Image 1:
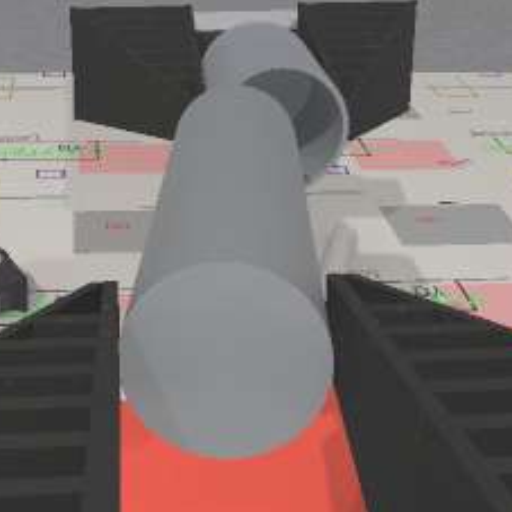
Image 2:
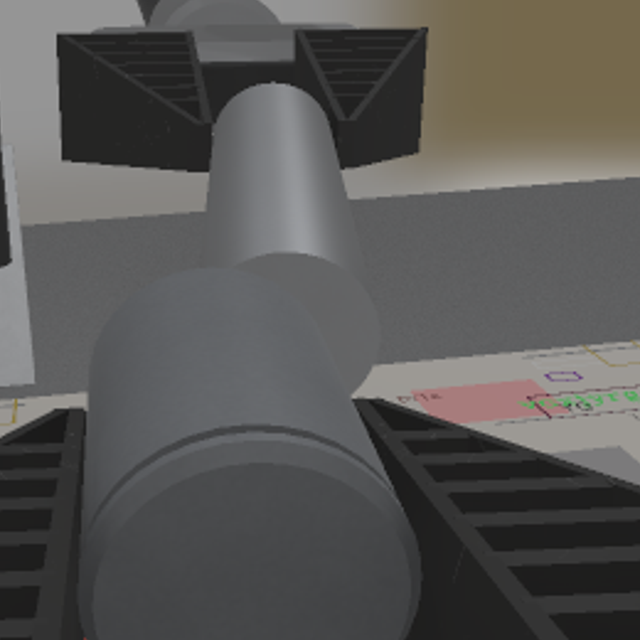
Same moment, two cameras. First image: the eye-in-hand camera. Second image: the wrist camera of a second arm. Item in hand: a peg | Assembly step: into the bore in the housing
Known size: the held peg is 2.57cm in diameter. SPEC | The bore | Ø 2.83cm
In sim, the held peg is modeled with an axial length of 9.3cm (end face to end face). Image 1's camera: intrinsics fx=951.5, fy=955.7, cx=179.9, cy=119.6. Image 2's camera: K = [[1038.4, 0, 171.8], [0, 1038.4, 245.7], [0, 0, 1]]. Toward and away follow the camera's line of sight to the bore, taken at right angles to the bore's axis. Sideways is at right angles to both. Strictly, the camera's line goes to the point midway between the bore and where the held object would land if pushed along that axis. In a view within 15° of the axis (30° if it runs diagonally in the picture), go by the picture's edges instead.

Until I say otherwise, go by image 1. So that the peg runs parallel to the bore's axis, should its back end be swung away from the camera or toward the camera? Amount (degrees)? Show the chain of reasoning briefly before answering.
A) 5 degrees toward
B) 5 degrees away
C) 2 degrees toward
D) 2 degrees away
If it were straight, the peg would be seen about 21° from end-on
It's seen about 16° from end-on
Its back end leans 21 - 16 = 5° toward the camera, so its tip points away from the camera
Answer: B
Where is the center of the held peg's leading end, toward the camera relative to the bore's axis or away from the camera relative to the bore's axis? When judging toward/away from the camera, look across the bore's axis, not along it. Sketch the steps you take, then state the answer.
Image 1: tip at (235, 144), bore at (280, 129)
Image 2: tip at (285, 338), bore at (209, 381)
Let g be the gap along the axis, d the offset away from image 1's camera, and s the offset to the right in image 1
s ≈ -10.3 mm
In image 1 it looks -1.3 mm out along the axis: 0.36 g + 0.93 d + 0.06 s = -1.3
In image 2 it looks 3.8 mm out along the axis: 0.45 g - 0.76 d + 0.46 s = 3.8
Solving: g = 10.7 mm, d = -4.9 mm
Answer: toward
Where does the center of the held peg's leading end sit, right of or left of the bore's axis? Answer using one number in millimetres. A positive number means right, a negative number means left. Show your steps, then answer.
Tip at (235, 144), bore at (280, 129)
Gap along the axis ≈ 10.8 mm
Pushed straight in, it lands at (229, 127)
Its miss has a component of 46.5 px left
Scale that way ≈ 4.49 px/mm
Offset = 46.5 / 4.49 = 10.4 mm
Answer: -10.4
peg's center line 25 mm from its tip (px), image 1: (233, 181)
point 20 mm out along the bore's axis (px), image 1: (295, 161)
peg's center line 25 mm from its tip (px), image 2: (280, 264)
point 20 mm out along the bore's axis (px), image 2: (197, 319)
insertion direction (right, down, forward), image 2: [0.05, 0.33, -0.94]
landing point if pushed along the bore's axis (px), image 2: (298, 372)
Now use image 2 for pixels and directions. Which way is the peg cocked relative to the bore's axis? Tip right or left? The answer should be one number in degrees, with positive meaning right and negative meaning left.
-8
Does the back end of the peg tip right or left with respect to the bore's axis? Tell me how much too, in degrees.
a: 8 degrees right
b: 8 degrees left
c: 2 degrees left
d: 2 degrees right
a
